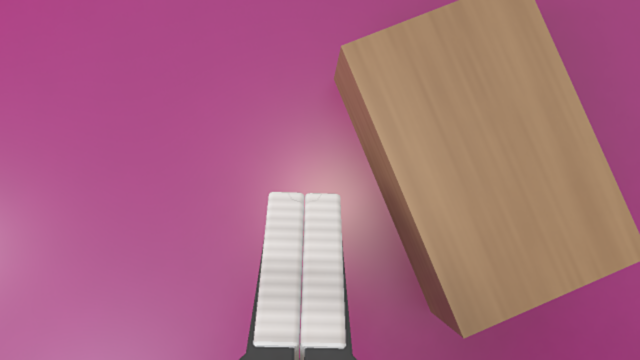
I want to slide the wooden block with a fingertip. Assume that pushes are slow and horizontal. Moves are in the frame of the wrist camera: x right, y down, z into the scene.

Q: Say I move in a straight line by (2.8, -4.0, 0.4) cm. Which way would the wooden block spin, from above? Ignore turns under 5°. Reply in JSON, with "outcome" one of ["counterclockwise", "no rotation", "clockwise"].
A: {"outcome": "clockwise"}

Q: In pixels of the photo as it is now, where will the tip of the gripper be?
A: (400, 78)

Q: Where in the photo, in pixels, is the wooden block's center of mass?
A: (473, 157)

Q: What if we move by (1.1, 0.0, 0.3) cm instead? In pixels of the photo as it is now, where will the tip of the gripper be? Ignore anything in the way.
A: (342, 214)

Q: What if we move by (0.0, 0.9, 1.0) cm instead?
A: (305, 243)

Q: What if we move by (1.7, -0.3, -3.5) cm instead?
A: (380, 214)

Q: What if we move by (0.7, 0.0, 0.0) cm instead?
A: (327, 216)

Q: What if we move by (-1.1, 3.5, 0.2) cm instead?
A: (265, 334)
